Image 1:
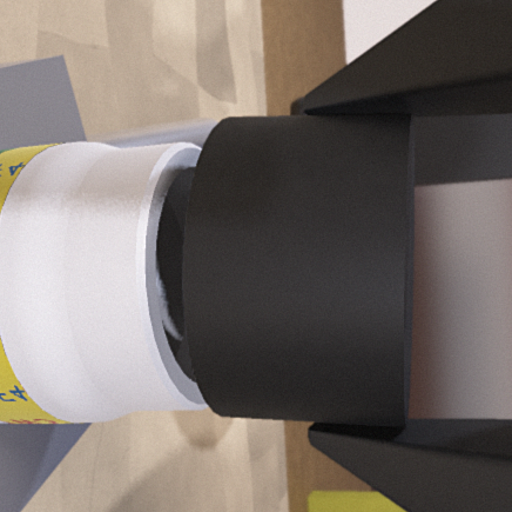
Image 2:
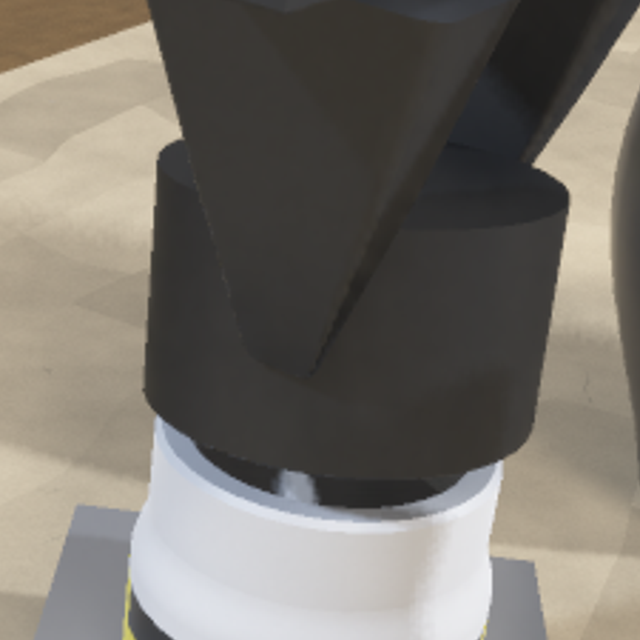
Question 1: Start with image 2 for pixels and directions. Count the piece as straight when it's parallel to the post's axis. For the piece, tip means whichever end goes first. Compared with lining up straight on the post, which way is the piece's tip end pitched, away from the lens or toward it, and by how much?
Toward the lens, 5°
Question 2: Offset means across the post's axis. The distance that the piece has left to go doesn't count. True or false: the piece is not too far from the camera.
True
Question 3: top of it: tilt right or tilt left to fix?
right
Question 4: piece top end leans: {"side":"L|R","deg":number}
{"side":"L","deg":2}
